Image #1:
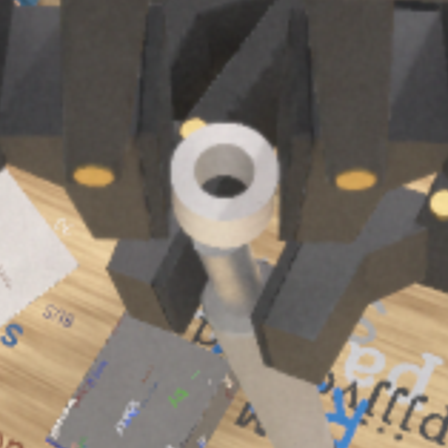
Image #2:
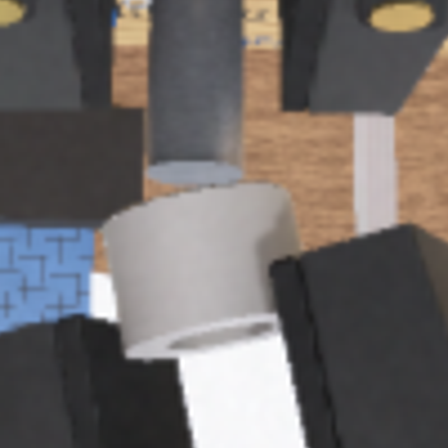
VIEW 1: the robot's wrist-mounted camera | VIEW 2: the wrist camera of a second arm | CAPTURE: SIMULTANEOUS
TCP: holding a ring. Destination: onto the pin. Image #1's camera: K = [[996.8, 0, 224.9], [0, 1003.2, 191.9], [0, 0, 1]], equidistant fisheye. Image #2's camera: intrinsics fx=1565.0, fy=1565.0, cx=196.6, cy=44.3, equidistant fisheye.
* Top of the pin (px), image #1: (218, 233)
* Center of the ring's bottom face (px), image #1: (224, 201)
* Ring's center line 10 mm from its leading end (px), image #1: (224, 172)
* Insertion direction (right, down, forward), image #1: [0.18, 0.49, 0.85]
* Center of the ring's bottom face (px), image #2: (195, 210)
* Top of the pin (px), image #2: (194, 174)
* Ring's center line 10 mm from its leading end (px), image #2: (220, 332)
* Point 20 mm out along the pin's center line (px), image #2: (190, 416)
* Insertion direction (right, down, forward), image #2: [0.02, -0.94, 0.34]
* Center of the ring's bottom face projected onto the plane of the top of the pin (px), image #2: (196, 162)
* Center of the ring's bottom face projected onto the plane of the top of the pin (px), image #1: (228, 213)

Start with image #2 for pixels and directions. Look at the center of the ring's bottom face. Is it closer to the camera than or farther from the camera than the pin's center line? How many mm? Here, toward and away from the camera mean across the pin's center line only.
3.7 mm closer

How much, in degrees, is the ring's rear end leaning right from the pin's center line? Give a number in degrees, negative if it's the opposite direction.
11.9

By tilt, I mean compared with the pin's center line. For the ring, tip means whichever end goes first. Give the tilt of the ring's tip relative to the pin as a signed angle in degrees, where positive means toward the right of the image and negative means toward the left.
-11.9°

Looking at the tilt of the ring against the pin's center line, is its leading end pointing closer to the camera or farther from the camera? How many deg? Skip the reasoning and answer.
0.3° closer

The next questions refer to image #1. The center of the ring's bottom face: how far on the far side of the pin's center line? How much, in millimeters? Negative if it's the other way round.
2.6
